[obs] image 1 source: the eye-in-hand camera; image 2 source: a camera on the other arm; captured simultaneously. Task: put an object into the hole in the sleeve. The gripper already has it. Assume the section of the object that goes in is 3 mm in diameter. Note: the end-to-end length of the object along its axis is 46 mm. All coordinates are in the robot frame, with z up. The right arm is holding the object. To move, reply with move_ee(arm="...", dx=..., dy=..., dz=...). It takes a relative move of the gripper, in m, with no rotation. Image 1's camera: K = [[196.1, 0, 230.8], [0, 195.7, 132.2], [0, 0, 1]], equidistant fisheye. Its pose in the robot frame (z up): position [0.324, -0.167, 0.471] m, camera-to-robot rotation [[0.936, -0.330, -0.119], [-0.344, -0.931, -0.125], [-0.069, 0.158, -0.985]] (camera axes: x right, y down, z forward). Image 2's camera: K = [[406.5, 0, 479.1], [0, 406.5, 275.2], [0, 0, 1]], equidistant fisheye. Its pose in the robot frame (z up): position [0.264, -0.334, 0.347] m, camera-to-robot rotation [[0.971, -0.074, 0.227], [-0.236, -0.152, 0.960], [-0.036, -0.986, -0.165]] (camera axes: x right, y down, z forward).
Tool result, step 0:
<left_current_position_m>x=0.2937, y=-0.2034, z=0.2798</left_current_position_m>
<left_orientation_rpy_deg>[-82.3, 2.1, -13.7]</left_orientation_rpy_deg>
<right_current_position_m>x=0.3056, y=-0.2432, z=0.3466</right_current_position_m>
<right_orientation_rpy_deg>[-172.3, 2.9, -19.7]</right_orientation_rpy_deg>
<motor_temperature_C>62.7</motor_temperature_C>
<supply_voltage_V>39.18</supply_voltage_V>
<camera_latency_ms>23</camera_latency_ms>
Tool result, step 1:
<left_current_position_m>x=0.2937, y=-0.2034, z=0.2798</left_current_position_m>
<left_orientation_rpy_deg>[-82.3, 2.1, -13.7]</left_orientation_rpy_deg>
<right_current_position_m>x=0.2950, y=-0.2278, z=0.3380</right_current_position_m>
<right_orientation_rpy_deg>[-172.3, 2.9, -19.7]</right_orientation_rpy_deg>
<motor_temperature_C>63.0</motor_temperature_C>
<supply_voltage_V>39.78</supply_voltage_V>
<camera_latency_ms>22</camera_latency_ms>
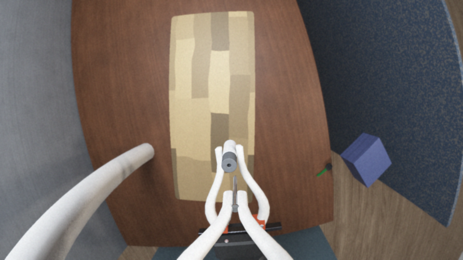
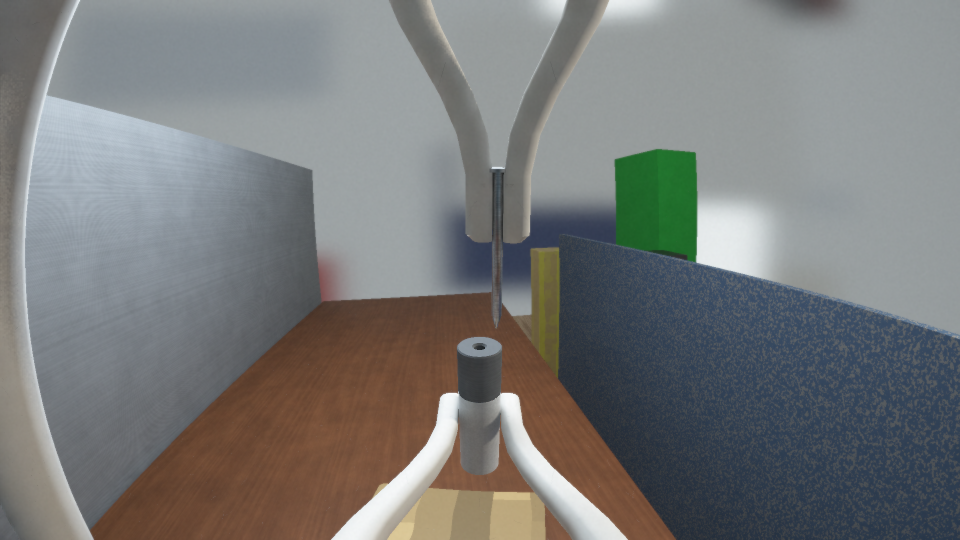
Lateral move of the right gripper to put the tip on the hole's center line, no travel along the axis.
move_ee(arm="right", dx=-0.0034, dy=0.0065, dz=0.0010)

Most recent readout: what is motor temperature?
63.0 C

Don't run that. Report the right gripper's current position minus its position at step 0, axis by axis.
x=-0.0106, y=0.0154, z=-0.0086
